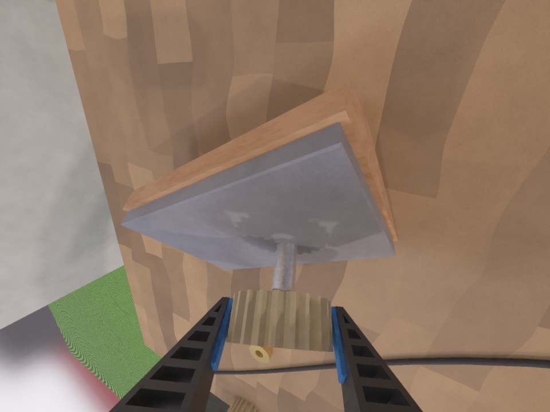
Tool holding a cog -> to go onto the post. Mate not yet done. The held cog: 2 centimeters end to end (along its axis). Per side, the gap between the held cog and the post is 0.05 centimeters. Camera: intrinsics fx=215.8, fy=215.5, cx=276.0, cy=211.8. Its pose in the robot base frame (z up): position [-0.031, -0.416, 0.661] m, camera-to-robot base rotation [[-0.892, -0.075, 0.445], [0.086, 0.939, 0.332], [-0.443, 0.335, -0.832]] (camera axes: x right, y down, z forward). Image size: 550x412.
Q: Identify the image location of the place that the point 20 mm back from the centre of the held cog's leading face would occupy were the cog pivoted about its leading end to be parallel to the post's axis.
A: x=277, y=345
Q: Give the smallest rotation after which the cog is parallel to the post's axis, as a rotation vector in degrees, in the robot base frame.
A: [1, 2, -1]
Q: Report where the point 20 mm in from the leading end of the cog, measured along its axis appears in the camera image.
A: x=279, y=345
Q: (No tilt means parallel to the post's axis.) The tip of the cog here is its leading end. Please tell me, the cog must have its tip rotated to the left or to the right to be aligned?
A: To the right.
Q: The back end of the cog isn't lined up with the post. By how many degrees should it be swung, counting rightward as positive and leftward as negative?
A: -2.1°
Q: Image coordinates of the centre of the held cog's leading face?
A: x=281, y=299
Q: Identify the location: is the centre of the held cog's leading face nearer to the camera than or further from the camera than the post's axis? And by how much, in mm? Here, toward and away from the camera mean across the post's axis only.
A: Hard to tell from this view: somewhere between 8 mm nearer and 4 mm further. I'd look again from closer, or from another side.
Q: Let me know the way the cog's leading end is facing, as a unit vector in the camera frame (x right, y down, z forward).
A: [0.08, -0.86, 0.51]
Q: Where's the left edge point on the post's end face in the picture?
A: x=271, y=289
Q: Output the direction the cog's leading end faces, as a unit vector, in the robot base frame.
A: [0.22, -0.63, -0.74]
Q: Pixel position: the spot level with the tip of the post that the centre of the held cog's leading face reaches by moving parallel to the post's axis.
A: x=282, y=289
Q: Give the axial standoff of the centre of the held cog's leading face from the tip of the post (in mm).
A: 5 mm
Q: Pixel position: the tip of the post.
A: x=283, y=291
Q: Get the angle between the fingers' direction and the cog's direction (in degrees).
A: 28.0°
